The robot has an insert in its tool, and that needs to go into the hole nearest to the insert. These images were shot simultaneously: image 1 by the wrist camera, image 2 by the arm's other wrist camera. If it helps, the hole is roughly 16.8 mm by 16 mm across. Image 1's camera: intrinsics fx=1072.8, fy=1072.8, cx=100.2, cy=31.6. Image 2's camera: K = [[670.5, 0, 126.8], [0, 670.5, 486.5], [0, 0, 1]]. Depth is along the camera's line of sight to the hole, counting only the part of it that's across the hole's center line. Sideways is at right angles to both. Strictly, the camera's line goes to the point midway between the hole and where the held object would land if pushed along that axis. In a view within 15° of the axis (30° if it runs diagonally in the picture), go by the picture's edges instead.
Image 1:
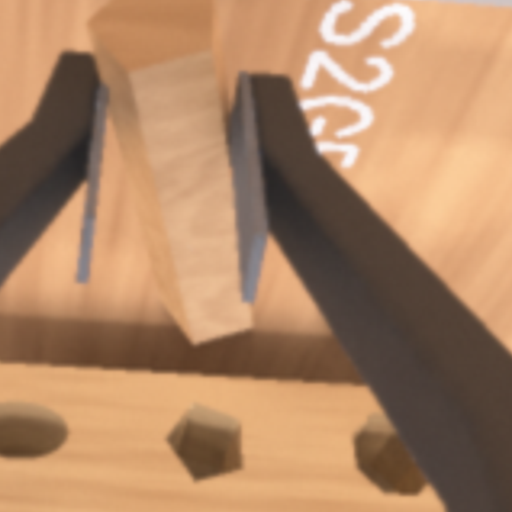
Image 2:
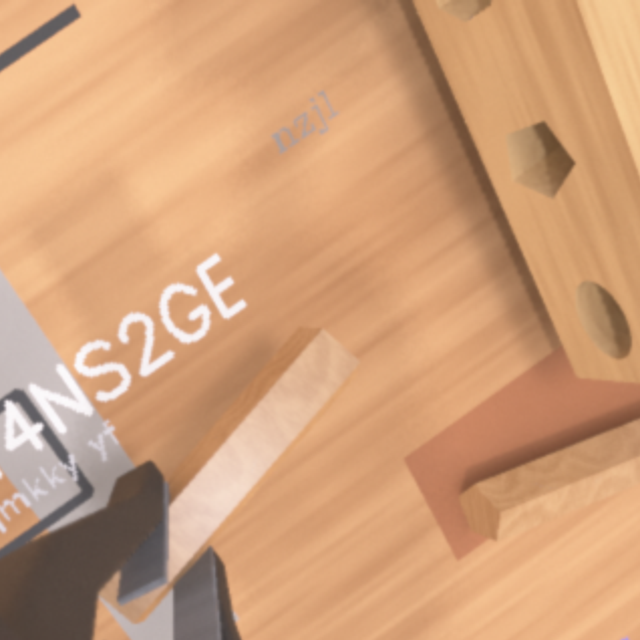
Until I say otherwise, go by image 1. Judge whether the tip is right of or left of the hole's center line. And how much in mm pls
8 mm left

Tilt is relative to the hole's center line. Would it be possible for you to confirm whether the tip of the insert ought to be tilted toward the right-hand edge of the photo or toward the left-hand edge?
It ought to be tilted toward the left-hand edge.

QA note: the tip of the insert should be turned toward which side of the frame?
Left

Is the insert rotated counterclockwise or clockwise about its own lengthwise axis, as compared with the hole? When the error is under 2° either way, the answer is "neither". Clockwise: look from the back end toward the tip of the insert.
Clockwise

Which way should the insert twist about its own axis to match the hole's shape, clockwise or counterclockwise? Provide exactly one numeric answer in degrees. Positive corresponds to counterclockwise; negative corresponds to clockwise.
3.3

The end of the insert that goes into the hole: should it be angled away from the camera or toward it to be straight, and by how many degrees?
Toward the camera, 5.0°

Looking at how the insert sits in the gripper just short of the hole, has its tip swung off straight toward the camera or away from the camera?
Its tip has swung 5.0° away from the camera.

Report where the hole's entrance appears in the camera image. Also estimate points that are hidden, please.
[207, 441]

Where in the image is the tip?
[210, 298]

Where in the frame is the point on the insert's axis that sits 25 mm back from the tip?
[195, 219]

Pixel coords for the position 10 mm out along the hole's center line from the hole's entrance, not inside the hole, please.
[214, 422]

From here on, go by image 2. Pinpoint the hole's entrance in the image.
[537, 160]

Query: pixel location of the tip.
[331, 350]

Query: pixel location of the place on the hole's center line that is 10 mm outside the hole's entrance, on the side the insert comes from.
[498, 188]

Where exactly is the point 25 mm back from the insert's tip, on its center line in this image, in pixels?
[252, 440]

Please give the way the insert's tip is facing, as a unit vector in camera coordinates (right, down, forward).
[0.65, -0.76, -0.04]

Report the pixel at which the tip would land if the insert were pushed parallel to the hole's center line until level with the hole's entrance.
[544, 194]

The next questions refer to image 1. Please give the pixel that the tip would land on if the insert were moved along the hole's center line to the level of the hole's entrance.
[171, 431]
